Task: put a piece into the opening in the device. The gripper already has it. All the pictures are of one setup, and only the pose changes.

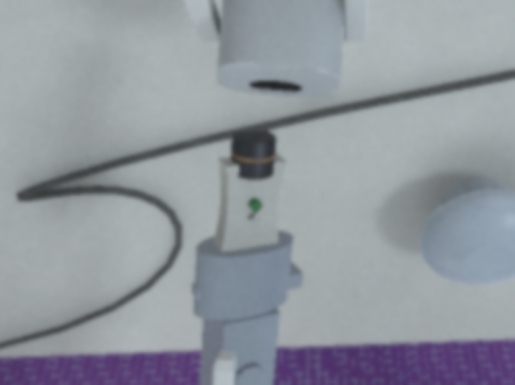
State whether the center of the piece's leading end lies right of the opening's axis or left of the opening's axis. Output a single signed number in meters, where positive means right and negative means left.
-0.0041
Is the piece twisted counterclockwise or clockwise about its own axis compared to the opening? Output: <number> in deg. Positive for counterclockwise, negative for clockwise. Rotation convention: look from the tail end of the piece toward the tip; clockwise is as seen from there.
-23
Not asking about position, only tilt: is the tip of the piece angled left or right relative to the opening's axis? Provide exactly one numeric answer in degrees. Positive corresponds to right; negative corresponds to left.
+1
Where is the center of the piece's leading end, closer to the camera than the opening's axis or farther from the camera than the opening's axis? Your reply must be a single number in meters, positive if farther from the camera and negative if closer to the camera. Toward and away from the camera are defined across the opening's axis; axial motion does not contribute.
+0.0027
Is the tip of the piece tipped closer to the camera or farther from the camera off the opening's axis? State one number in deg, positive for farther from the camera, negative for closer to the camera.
-28

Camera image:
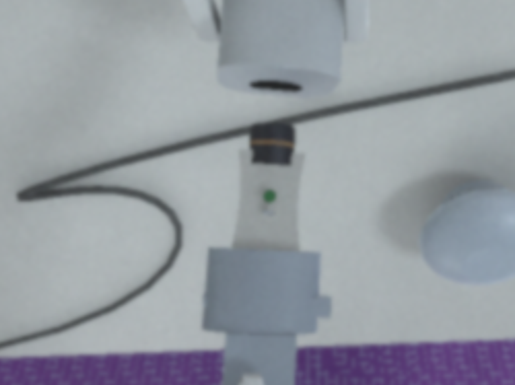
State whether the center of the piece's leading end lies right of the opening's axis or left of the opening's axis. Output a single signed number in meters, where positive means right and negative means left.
0.0000
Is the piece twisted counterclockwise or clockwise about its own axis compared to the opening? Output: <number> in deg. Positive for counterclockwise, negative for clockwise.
0
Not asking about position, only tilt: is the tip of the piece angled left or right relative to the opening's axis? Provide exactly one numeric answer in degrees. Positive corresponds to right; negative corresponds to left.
0
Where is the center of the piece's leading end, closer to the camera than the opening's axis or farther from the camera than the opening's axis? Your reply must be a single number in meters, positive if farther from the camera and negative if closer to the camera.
0.0000
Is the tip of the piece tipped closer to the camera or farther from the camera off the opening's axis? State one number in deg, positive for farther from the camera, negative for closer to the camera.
0

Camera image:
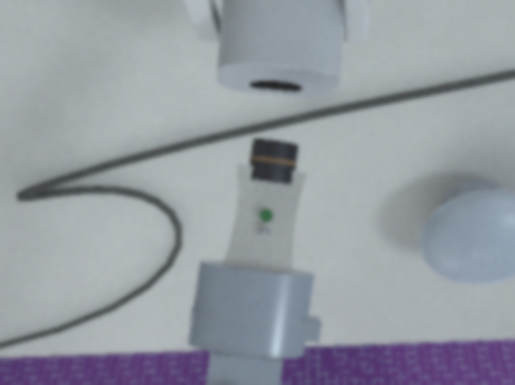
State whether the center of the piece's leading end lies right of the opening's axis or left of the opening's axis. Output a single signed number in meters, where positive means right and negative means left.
+0.0008
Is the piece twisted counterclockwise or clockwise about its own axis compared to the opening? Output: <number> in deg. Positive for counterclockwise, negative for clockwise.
0
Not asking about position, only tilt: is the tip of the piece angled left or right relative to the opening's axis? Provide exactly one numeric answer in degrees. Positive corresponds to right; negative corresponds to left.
+4
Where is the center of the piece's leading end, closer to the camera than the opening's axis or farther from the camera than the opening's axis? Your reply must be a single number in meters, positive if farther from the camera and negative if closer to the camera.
-0.0045
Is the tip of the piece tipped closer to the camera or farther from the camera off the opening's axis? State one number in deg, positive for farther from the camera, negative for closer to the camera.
-5
